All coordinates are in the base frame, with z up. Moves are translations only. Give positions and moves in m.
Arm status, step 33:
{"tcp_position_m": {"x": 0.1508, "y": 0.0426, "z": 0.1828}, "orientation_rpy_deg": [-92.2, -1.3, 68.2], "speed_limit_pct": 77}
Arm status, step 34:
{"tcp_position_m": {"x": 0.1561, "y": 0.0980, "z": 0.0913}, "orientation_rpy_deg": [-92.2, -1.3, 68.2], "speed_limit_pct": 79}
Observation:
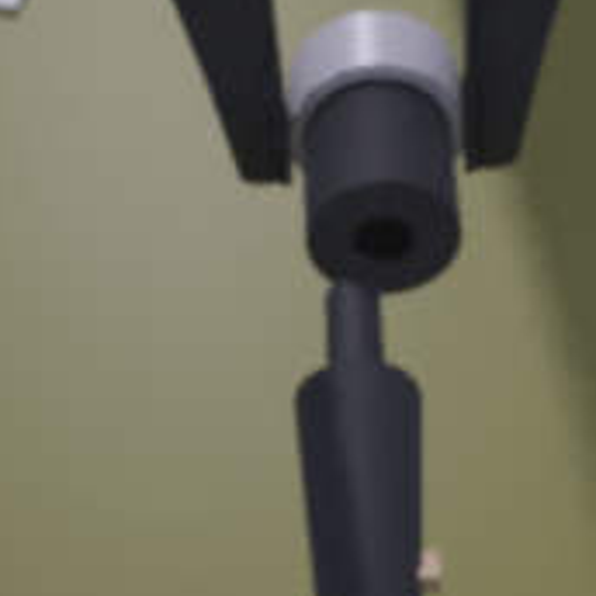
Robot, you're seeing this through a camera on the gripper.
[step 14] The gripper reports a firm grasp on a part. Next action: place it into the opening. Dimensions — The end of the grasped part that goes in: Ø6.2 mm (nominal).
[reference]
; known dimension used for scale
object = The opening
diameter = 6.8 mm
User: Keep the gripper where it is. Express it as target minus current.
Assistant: {"x": 0.0000, "y": 0.0000, "z": 0.0000}
